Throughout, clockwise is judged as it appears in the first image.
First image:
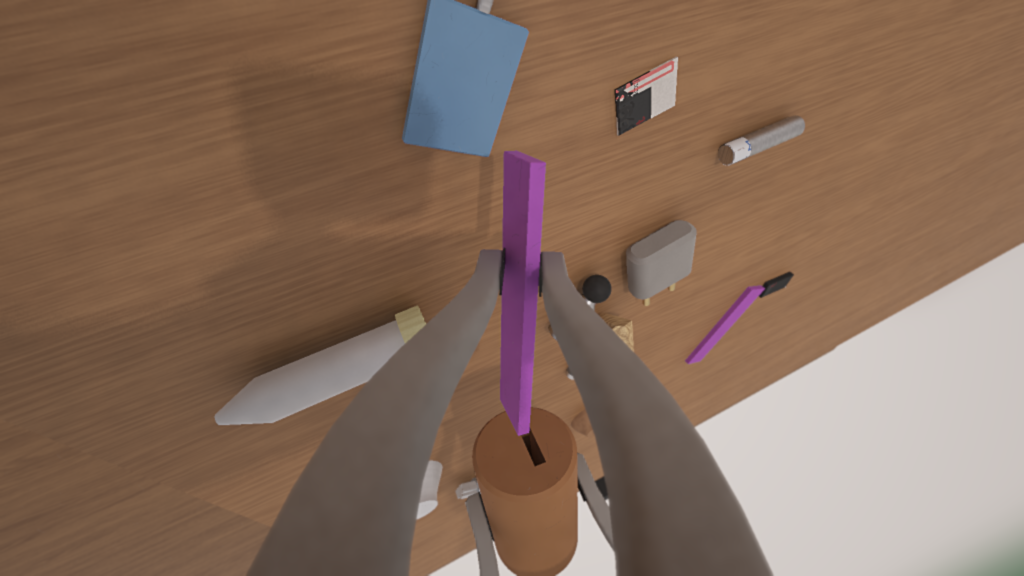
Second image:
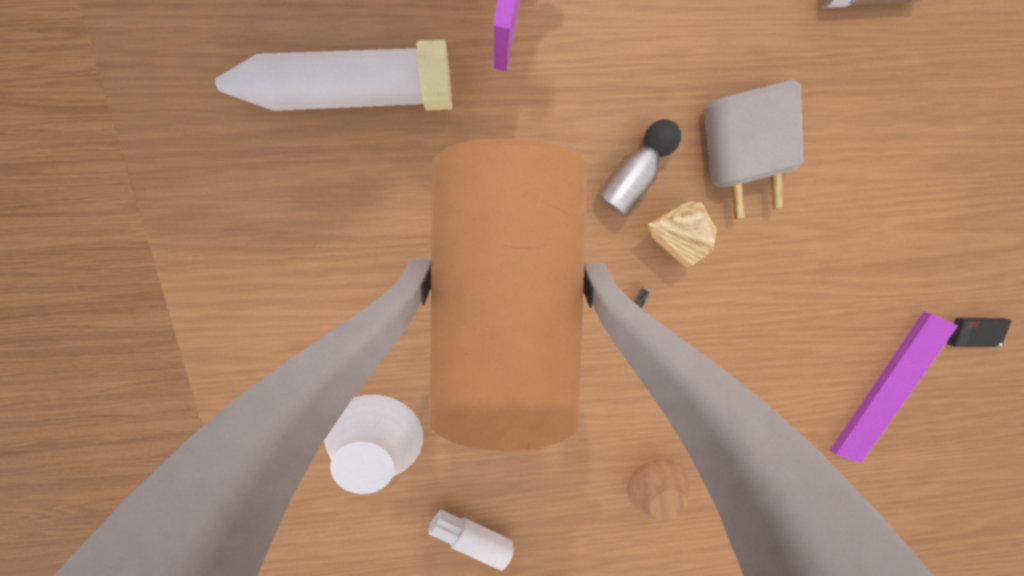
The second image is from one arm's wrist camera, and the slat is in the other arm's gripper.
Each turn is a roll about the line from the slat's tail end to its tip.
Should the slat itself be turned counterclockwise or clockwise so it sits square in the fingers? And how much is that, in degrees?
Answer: clockwise, 23°
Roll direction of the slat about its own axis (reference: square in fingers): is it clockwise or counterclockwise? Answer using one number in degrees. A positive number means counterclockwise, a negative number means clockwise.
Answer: 23
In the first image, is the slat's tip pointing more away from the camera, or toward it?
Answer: away
